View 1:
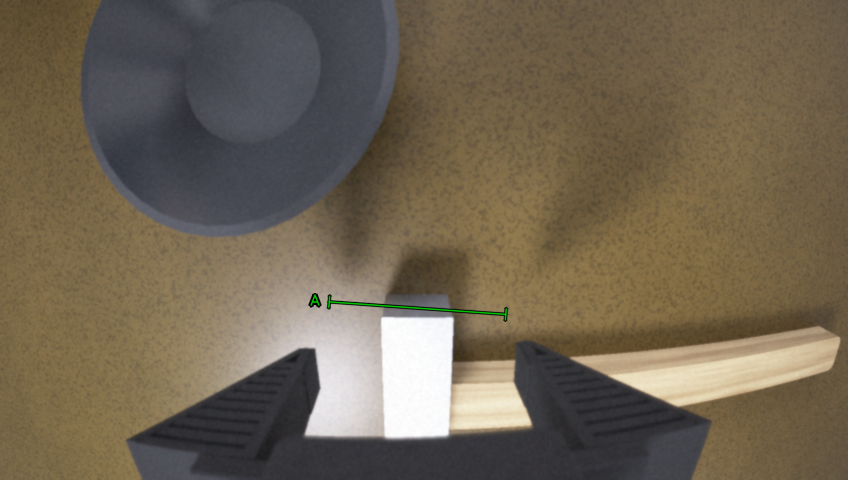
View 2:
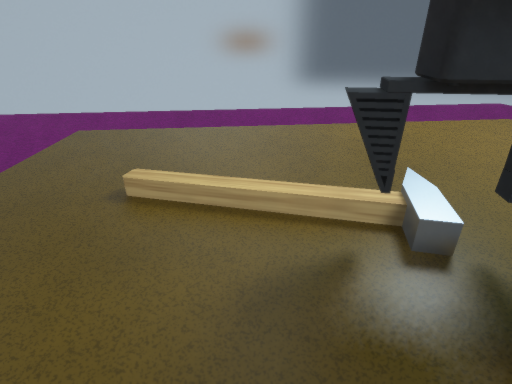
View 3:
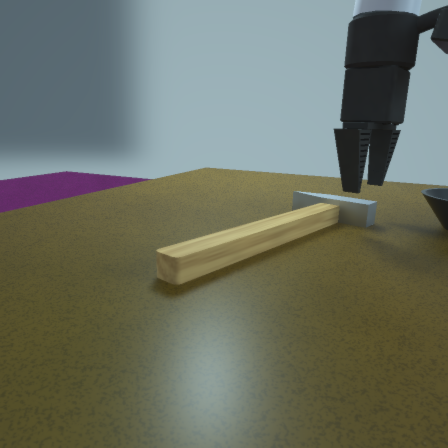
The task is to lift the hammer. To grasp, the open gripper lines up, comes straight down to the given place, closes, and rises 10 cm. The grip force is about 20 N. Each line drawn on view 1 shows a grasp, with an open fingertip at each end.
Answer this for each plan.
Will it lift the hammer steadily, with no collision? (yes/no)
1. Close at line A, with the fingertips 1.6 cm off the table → yes
